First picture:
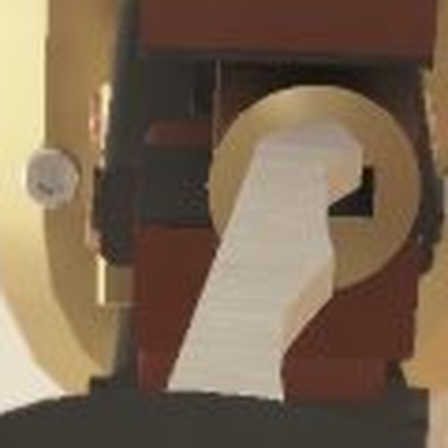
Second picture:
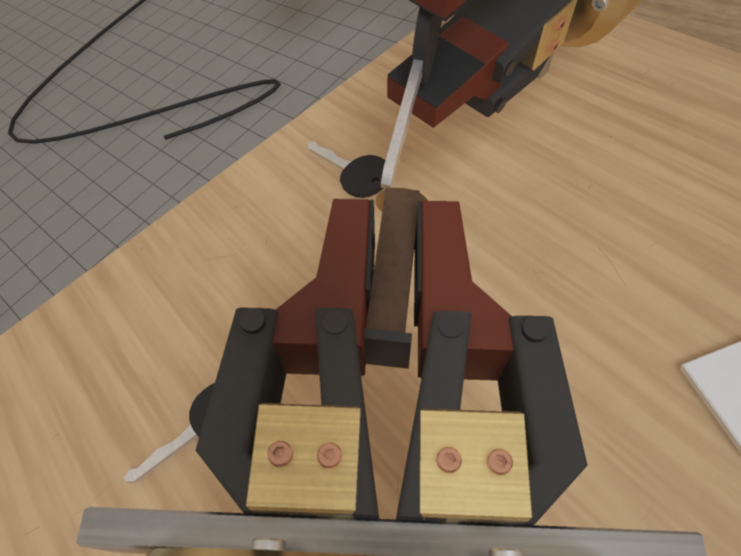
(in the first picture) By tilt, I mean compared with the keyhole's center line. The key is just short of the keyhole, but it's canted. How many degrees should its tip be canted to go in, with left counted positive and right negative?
+10°
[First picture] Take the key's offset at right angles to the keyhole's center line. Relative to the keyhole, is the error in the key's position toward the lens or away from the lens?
Toward the lens
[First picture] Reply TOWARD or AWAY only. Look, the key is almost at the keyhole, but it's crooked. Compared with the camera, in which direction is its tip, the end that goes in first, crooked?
TOWARD
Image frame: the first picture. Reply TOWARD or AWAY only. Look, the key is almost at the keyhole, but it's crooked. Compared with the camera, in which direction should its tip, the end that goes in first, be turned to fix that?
AWAY
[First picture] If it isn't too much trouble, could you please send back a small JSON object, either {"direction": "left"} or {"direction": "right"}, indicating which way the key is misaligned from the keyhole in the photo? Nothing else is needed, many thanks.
{"direction": "right"}
